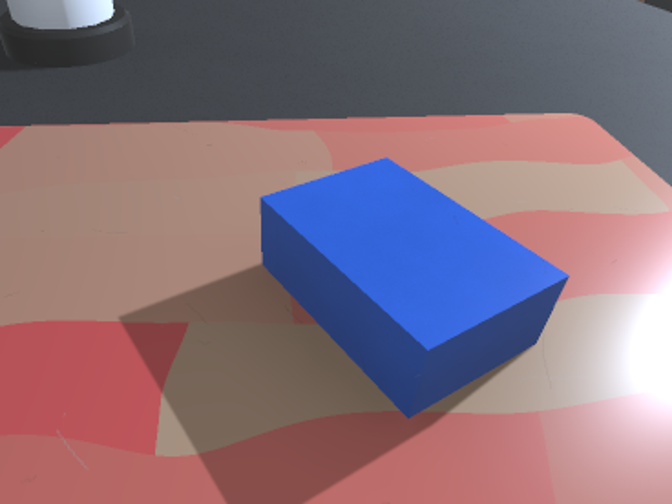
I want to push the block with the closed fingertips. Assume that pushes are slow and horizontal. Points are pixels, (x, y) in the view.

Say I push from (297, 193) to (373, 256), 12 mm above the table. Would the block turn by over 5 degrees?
No.
